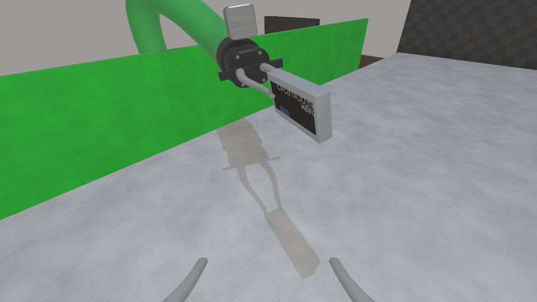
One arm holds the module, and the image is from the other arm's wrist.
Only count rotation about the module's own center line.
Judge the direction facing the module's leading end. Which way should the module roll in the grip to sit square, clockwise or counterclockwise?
Clockwise

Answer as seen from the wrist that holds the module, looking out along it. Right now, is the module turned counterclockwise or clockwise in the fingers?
Clockwise

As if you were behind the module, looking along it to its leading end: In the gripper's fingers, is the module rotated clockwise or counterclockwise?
Clockwise

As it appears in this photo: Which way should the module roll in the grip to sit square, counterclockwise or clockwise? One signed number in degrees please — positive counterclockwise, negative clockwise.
-6.0
